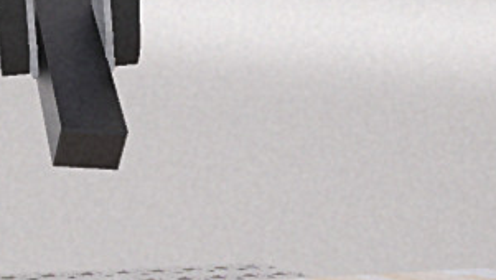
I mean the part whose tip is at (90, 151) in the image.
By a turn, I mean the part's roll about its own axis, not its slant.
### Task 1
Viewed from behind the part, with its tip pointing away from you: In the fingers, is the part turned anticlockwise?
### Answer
Yes

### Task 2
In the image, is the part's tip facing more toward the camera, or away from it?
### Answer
Toward

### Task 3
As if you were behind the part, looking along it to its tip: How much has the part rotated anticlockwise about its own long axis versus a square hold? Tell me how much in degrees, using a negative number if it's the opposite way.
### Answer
12

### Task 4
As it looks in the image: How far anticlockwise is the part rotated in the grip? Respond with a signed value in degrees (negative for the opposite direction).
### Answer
-12

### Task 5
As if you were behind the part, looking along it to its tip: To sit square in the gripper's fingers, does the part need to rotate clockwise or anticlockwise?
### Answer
Clockwise
